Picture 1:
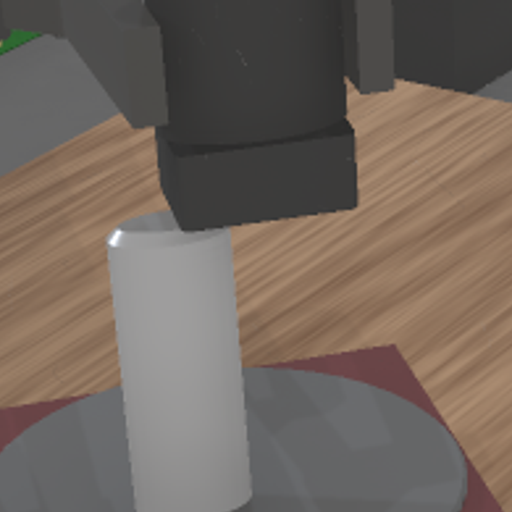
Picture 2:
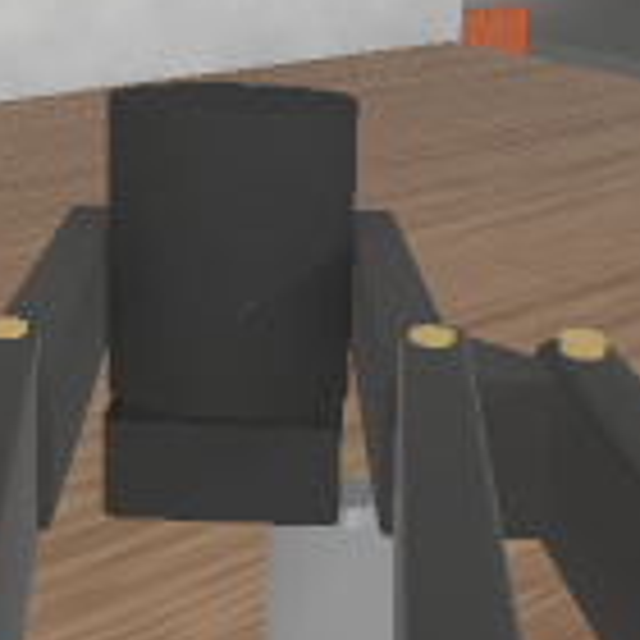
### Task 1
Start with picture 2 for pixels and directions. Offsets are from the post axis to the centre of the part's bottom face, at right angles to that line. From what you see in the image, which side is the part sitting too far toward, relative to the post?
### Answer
The left

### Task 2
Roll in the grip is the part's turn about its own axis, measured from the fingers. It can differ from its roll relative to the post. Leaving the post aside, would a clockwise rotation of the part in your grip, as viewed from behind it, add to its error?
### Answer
Yes

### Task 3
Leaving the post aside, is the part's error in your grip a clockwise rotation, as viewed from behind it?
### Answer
Yes
